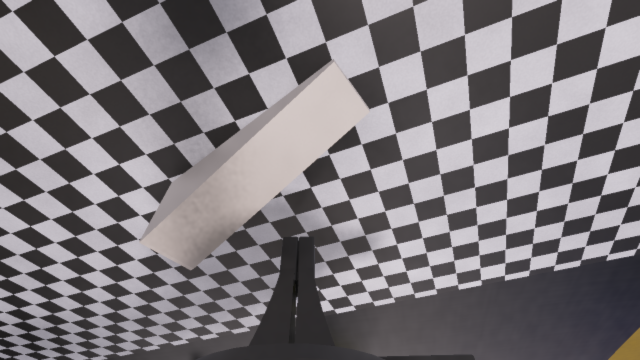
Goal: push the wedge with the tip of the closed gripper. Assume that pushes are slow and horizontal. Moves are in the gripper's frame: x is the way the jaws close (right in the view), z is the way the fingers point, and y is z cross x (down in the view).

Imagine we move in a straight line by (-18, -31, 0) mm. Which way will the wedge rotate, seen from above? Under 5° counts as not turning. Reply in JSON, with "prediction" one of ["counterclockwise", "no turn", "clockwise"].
{"prediction": "counterclockwise"}

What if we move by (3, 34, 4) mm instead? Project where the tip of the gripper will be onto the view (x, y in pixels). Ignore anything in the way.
(308, 277)

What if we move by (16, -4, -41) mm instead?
(337, 331)
